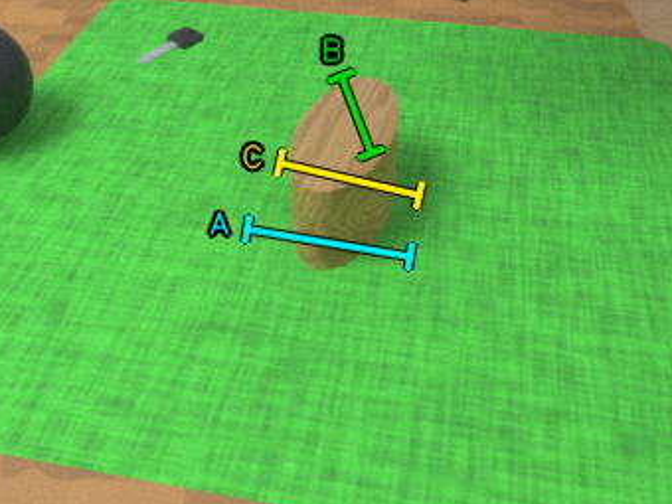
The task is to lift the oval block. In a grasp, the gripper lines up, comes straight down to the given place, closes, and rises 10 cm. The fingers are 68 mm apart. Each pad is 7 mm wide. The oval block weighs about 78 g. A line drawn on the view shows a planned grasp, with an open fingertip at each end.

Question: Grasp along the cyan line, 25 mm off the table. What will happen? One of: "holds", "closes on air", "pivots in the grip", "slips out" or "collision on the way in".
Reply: closes on air
